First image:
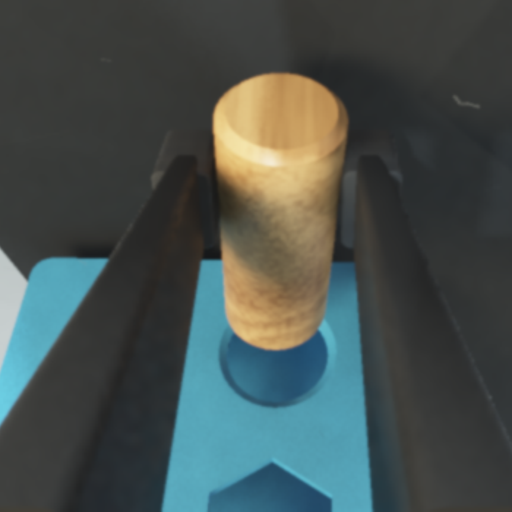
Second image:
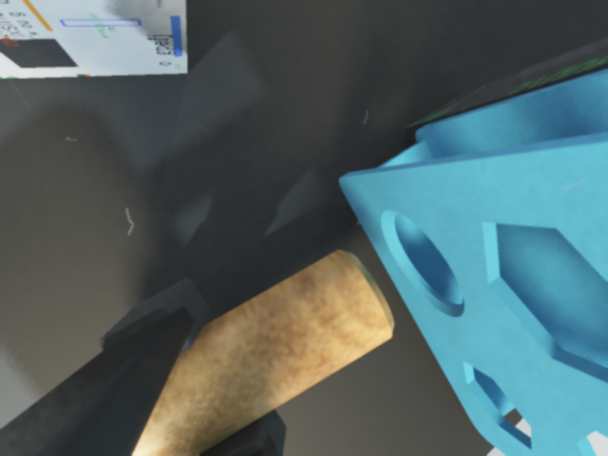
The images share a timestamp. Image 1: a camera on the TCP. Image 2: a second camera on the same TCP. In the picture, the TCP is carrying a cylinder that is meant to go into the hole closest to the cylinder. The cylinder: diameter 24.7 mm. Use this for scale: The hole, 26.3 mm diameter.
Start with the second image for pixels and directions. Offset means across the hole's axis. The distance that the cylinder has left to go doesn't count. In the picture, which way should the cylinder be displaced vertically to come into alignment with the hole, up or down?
Down
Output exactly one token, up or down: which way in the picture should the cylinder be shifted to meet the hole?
down
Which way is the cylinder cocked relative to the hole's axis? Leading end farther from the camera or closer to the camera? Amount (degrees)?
closer, 1 degree
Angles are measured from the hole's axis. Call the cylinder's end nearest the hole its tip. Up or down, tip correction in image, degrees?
Up 3°
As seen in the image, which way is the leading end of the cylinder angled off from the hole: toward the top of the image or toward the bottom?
bottom
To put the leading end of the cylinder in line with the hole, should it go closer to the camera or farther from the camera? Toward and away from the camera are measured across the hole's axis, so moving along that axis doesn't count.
closer
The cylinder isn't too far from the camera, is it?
Yes, it is.
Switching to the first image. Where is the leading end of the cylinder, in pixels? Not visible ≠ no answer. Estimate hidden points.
[275, 308]
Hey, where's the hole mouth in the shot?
[277, 350]
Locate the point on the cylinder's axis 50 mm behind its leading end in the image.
[279, 171]
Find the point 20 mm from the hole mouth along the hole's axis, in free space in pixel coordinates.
[274, 311]
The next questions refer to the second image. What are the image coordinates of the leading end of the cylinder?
[369, 289]
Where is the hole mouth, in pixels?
[419, 263]
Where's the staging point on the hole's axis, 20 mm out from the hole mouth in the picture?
[351, 309]
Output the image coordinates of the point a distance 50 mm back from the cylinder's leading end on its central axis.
[187, 396]
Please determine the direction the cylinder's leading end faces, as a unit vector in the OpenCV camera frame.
[0.87, -0.48, 0.13]
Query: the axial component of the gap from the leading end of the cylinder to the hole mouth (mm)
12.6 mm
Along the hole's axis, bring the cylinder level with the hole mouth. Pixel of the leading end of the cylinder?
[410, 262]
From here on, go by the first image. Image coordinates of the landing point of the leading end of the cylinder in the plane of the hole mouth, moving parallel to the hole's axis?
[277, 333]
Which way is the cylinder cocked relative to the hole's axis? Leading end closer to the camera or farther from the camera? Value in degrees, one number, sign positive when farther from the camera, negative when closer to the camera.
-2
